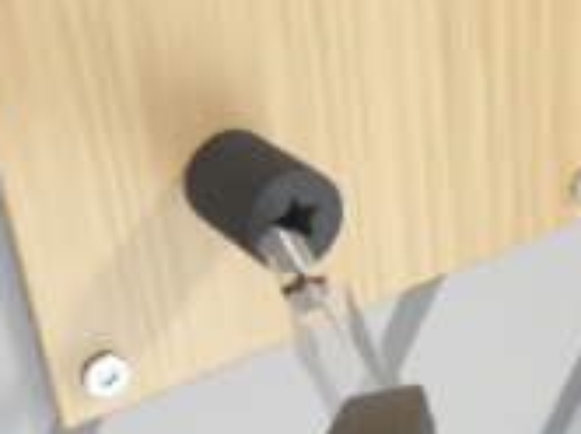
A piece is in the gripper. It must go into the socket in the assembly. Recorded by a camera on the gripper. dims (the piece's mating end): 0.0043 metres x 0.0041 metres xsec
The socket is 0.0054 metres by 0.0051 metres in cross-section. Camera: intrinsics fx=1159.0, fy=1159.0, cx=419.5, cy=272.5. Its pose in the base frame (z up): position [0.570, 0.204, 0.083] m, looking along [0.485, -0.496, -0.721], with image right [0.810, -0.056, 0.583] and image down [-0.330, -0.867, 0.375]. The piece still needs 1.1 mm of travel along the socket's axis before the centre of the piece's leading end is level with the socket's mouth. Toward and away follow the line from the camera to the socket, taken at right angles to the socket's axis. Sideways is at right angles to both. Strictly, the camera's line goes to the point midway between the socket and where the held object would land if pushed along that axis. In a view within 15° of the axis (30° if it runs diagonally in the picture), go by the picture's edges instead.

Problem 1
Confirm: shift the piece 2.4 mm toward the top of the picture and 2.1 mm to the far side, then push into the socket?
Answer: Not yet. Swing the piece's rear end 16° toward the top of the picture, pivoting on its tip. Roll it 5° clockwise, as seen from its rear end. Then make that move, and guide it straight in.
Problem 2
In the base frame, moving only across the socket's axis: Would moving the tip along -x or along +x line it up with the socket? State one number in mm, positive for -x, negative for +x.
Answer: -3.2
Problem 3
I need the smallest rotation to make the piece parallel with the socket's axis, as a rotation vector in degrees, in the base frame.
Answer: [-10, 12, 0]
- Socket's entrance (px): (296, 222)
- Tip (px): (274, 236)
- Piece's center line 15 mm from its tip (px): (327, 331)
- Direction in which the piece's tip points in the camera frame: [-0.40, -0.57, 0.72]
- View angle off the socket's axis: 37°
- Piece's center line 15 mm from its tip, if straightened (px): (359, 296)
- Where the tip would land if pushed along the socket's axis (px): (268, 232)
